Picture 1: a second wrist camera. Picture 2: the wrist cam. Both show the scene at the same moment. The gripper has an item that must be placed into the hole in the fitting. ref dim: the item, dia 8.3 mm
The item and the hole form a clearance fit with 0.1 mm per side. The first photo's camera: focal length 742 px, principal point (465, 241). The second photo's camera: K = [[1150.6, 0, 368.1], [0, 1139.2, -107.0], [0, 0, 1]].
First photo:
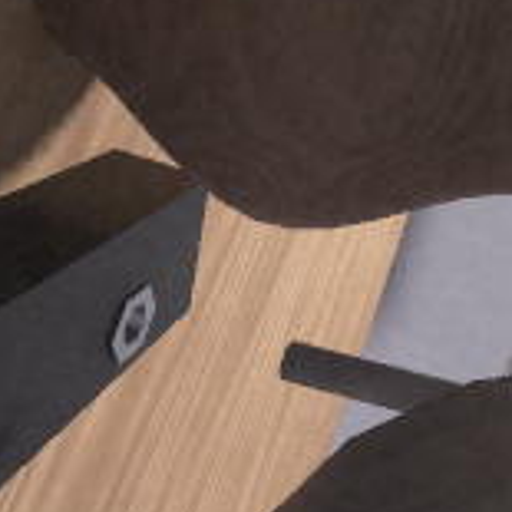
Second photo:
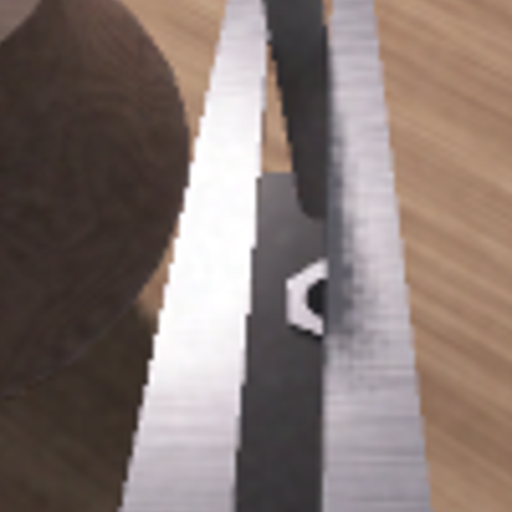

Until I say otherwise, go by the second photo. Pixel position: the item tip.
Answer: (322, 198)

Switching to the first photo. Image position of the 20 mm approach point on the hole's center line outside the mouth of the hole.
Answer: (229, 353)

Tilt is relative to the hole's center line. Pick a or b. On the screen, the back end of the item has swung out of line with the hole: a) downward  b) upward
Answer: b

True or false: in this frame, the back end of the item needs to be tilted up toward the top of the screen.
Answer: False

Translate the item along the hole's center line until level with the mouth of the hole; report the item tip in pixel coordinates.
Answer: (137, 313)

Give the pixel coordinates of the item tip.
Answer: (288, 360)

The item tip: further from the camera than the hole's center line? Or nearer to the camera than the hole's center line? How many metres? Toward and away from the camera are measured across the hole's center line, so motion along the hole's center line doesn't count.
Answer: 0.001 m nearer

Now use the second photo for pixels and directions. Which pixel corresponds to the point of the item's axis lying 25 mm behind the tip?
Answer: (311, 123)

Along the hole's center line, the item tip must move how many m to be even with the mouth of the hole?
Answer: 0.032 m

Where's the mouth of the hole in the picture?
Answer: (327, 298)

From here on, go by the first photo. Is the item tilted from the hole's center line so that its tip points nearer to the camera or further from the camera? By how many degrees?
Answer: 10° further

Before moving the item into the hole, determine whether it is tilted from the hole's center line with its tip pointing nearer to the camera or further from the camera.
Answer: Further

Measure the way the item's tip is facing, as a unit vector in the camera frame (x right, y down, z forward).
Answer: [-0.96, -0.22, 0.16]

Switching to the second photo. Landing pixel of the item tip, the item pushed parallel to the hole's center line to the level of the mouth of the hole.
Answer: (315, 297)

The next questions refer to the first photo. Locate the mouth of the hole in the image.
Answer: (135, 324)

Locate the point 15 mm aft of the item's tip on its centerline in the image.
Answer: (358, 378)

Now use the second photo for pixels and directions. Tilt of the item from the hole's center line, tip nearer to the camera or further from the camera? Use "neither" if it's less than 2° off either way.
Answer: Further
